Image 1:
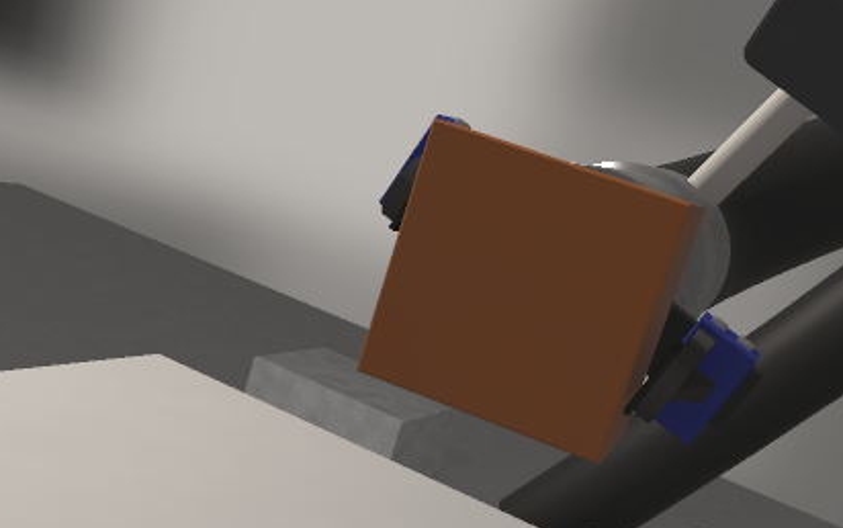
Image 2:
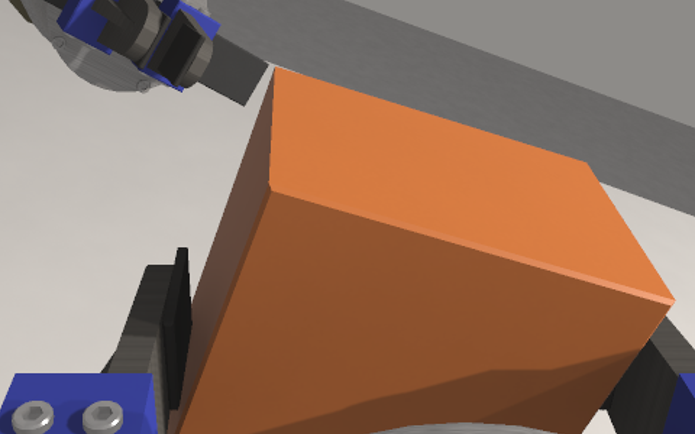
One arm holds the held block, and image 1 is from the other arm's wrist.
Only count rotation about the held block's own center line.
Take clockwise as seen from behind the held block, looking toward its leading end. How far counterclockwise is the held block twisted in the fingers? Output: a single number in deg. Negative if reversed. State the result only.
-18
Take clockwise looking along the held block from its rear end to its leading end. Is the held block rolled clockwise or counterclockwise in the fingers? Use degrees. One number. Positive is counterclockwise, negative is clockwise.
-18
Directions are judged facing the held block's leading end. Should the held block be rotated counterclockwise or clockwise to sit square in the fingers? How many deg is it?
clockwise, 18°
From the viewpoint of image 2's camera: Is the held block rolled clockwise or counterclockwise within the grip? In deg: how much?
clockwise, 18°
